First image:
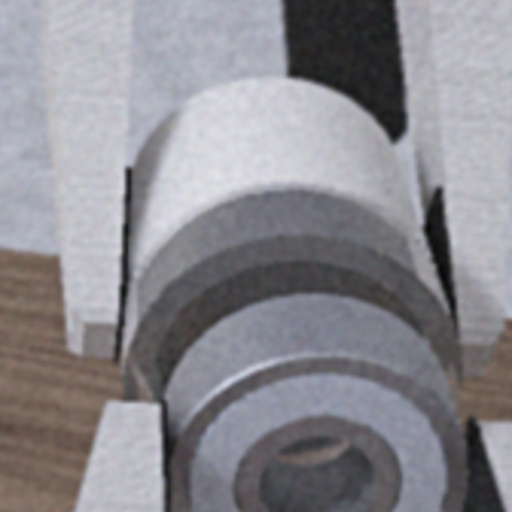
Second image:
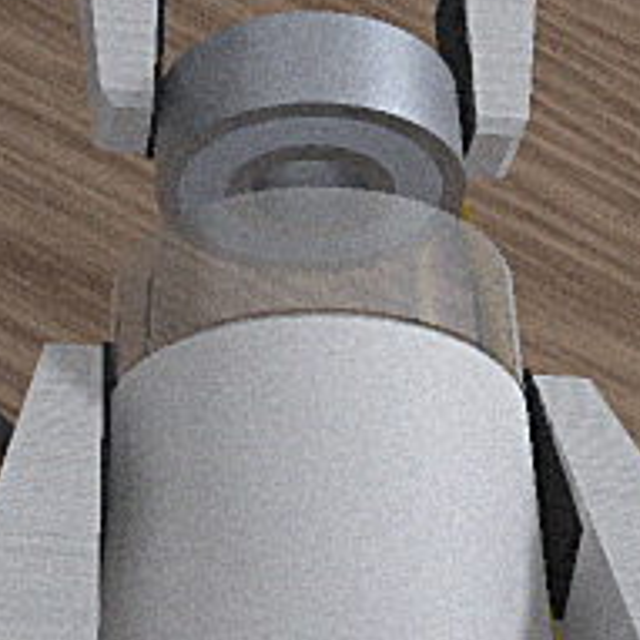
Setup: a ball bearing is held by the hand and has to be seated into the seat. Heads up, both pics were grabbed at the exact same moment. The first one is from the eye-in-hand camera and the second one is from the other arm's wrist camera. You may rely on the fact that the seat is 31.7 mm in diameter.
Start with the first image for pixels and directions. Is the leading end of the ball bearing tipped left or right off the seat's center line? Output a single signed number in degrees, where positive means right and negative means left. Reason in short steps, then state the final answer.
Leading end at (306, 419)
10 mm back along its center line: (316, 479)
If it were straight, that would be at (316, 479)
The difference has a component of 0.7 px right
At about 10.02 px/mm, that's 0.7 / 10.02 = 0.1 mm
Its tail end leans asin(0.1 / 10) = 1° that way, so its leading end points left
Answer: -1
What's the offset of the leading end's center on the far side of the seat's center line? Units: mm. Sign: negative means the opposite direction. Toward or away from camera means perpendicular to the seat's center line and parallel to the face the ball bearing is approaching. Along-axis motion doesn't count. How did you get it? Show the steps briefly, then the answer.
The first image: leading end at (306, 419), seat at (293, 384)
The second image: leading end at (310, 193), seat at (311, 296)
Let g be the gap along the axis, d the offset away from the first image's camera, and s the offset to the right in the first image
s ≈ 0.9 mm
In the first image it looks 3.8 mm out along the axis: 0.57 g + 0.82 d = 3.8
In the second image it looks 10.0 mm out along the axis: 0.87 g - 0.46 d + 0.2 s = 10.0
Solving: g = 10.0 mm, d = -2.3 mm
Answer: -2.3
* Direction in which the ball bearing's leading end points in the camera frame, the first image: [-0.04, -0.35, 0.94]
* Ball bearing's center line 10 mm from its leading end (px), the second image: (306, 110)
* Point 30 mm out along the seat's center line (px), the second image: (304, 48)
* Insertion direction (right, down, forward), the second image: [-0.02, 0.74, -0.67]
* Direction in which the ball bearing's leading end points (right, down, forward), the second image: [-0.01, 0.74, -0.67]
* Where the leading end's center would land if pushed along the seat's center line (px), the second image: (312, 283)
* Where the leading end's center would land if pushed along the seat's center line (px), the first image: (298, 365)
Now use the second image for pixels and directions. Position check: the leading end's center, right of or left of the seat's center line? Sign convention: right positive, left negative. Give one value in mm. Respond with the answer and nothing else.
0.1
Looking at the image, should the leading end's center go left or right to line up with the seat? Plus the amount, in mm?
0.1 mm left
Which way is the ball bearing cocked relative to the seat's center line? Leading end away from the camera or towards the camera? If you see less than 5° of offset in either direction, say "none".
none
